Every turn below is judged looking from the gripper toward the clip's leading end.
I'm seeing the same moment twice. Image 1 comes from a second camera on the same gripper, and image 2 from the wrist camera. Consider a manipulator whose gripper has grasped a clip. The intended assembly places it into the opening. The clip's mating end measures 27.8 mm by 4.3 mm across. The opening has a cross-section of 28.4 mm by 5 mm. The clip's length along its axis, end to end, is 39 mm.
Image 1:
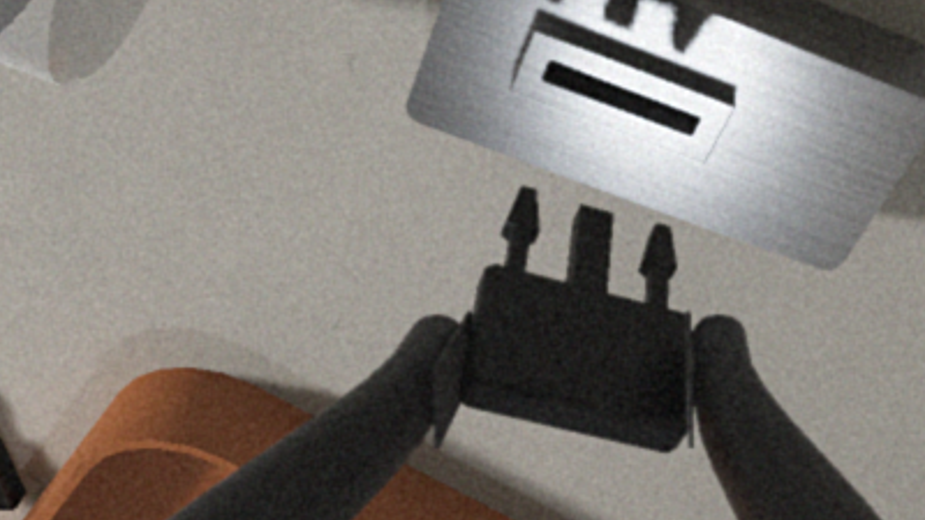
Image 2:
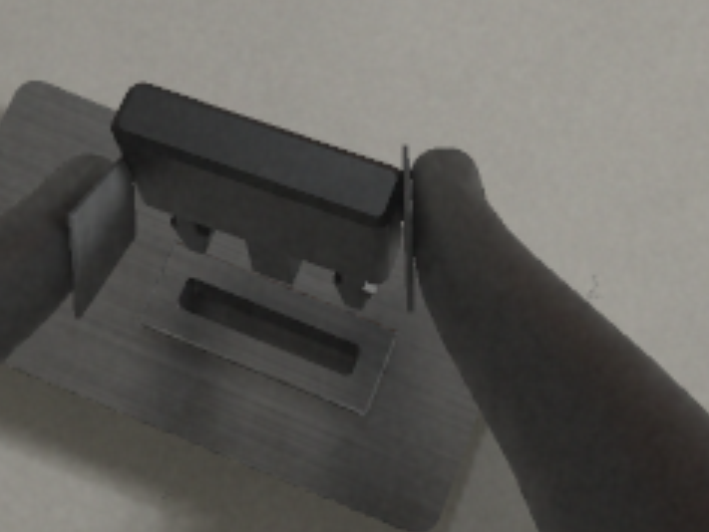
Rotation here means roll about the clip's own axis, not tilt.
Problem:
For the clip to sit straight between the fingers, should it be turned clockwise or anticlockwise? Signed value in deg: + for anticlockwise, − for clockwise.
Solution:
20.7
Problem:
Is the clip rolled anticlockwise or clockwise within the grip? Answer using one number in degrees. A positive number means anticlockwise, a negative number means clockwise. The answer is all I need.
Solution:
-20.7
